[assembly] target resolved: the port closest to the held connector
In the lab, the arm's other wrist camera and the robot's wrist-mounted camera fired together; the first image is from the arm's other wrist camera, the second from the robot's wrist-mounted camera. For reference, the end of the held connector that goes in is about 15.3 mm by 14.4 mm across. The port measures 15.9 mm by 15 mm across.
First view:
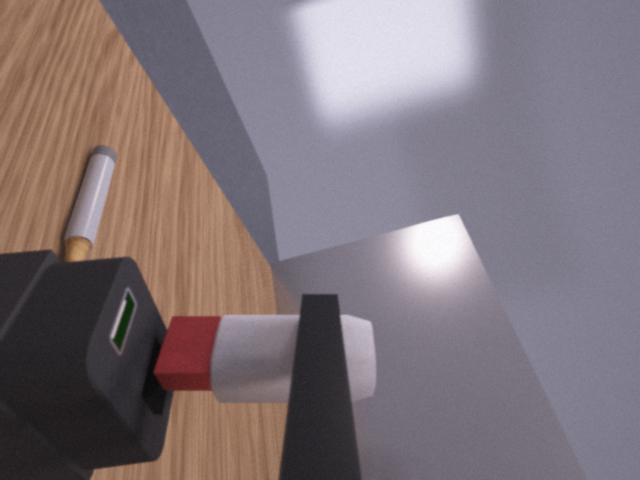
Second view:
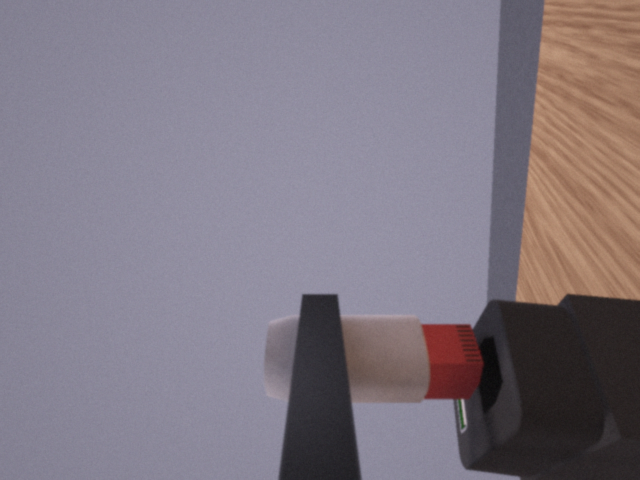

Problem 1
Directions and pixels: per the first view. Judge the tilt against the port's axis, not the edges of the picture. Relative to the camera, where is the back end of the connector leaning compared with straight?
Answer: Toward the camera
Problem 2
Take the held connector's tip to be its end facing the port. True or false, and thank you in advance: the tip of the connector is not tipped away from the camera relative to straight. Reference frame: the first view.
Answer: False
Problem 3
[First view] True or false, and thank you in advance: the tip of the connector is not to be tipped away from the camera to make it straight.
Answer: True
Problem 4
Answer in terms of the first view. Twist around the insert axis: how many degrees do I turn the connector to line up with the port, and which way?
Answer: 4°, clockwise
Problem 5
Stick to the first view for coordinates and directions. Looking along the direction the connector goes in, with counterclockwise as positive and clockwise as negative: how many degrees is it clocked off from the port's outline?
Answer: 4°
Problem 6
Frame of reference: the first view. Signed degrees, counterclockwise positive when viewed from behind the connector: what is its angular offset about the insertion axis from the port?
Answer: +4
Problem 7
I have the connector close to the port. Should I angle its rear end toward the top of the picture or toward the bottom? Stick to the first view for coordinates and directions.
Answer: Top
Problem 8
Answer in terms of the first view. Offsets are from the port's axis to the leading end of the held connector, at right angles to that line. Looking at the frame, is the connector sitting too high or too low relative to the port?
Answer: Too high
